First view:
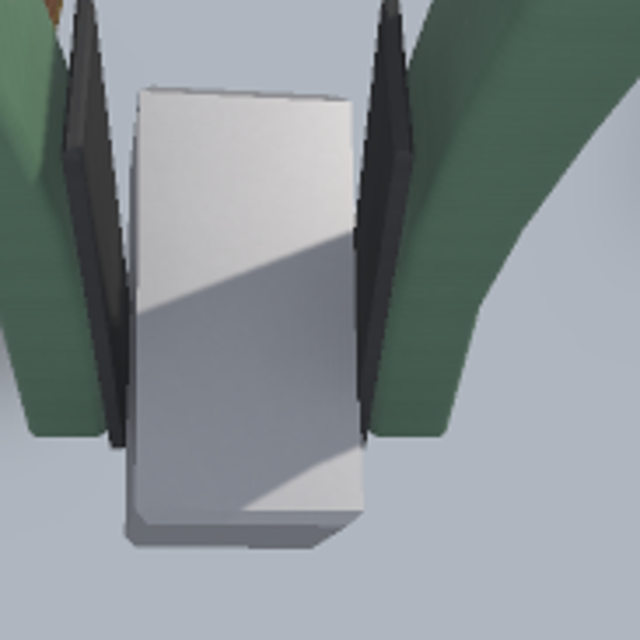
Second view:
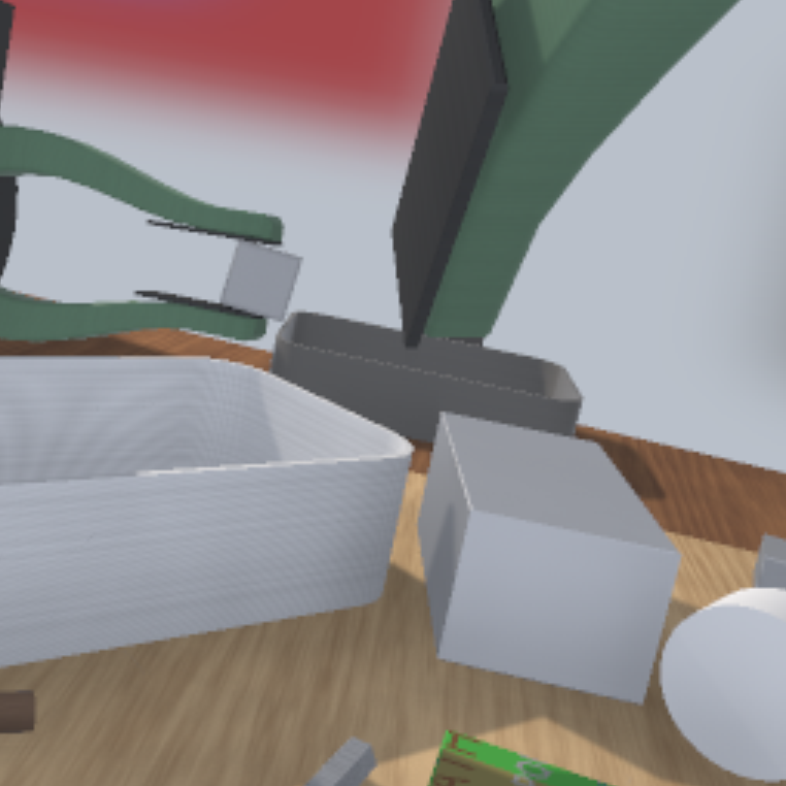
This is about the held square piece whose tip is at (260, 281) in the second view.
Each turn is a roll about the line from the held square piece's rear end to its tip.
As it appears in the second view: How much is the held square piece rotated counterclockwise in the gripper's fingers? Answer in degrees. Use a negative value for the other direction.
-7
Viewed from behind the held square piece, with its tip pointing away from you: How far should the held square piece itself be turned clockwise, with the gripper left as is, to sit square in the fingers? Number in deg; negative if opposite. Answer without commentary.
7
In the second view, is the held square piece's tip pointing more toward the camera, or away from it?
Toward
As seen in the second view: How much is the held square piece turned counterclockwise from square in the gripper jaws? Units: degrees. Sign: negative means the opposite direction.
-7
